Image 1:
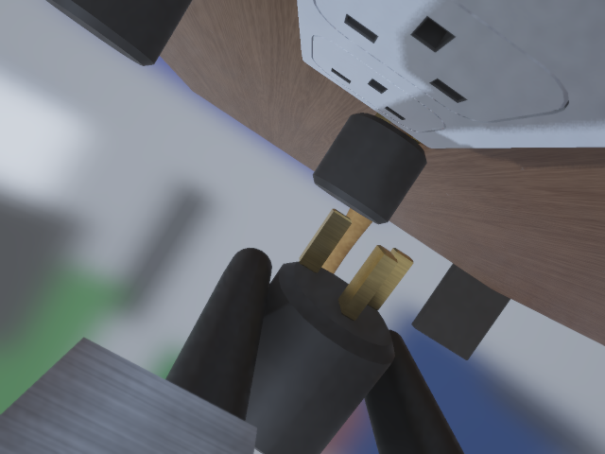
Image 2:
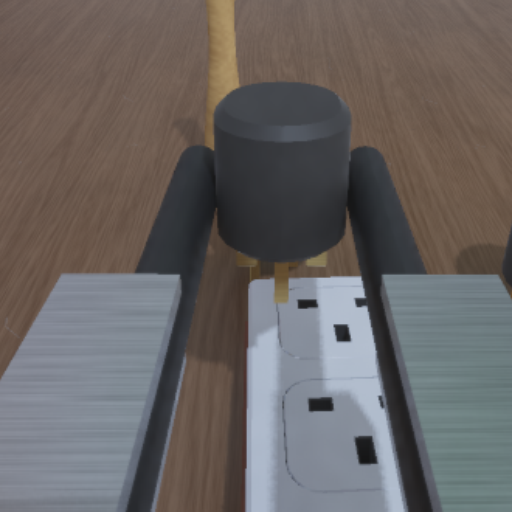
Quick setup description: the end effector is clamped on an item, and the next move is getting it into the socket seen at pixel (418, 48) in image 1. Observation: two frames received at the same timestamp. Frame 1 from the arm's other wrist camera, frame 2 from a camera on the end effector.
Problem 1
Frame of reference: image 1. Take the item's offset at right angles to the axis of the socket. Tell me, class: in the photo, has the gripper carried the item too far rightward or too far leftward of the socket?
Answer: It has carried it too far rightward.
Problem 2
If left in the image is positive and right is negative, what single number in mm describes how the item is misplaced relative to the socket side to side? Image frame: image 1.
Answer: -17 mm
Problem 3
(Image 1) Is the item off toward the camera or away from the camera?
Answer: away from the camera
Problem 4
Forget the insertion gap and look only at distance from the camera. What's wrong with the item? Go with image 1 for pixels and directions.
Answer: Too far from the camera.
